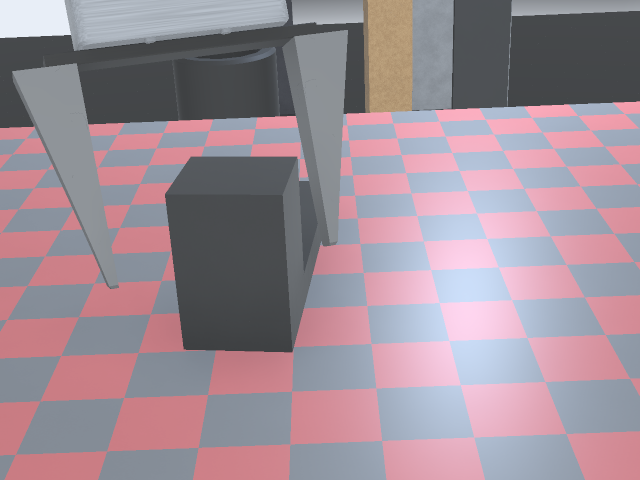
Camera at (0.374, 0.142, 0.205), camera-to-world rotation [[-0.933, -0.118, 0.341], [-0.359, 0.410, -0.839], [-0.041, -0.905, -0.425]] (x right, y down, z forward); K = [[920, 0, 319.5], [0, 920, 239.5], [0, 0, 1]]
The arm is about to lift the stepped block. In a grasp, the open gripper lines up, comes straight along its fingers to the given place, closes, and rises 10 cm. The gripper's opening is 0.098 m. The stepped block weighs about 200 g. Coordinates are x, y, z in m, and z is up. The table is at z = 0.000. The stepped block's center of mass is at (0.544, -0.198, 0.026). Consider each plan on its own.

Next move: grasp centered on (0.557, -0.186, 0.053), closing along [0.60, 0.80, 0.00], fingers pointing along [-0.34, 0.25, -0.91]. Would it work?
No

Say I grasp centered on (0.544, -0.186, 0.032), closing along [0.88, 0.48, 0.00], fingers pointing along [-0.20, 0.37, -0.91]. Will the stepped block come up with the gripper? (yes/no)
yes

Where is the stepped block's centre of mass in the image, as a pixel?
(253, 245)
